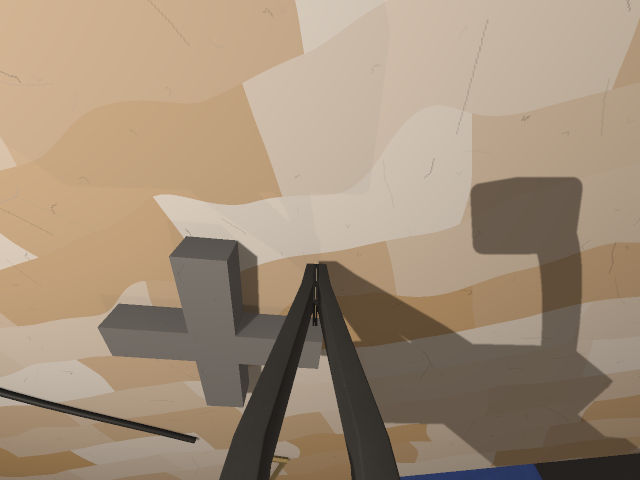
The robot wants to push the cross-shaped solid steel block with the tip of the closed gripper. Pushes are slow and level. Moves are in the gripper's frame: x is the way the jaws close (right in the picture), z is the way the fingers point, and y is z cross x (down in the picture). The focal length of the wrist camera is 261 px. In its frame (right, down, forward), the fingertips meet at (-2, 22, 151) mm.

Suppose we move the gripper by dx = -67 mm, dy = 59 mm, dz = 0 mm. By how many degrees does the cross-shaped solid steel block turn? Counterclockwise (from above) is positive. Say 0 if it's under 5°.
0

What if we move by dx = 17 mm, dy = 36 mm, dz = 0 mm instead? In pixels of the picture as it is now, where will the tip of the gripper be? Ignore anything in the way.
(341, 320)

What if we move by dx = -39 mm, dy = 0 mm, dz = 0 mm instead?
(248, 275)
